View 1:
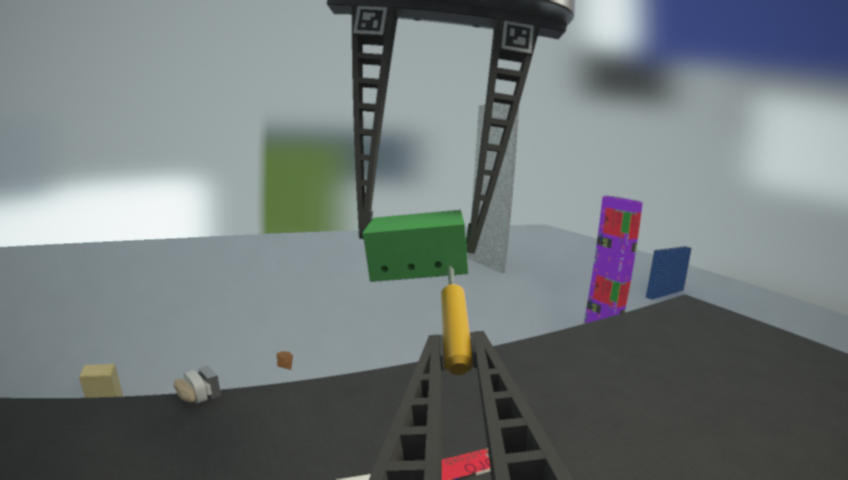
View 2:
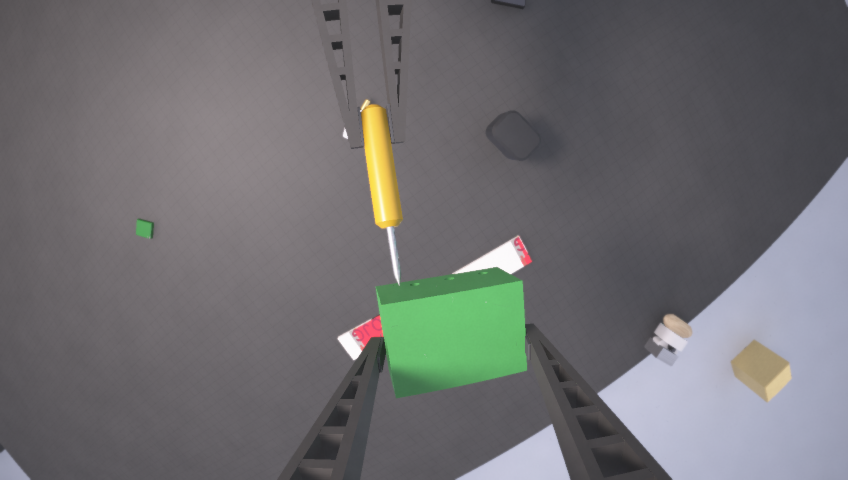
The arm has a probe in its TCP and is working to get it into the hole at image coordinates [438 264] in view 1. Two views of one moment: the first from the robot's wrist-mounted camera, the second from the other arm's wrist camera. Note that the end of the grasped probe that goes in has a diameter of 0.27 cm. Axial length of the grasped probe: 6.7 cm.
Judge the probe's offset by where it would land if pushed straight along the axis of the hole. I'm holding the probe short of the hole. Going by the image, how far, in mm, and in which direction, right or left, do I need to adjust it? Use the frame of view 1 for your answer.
5.4 mm, left

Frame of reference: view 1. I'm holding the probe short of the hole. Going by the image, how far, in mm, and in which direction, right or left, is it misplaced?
5.4 mm, right

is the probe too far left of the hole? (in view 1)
no

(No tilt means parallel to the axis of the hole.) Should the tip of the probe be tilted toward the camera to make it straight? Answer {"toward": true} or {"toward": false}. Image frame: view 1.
{"toward": false}

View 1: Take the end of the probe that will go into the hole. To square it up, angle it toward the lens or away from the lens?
Away from the lens

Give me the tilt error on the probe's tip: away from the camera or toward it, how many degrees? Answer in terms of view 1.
Toward the camera, 12°
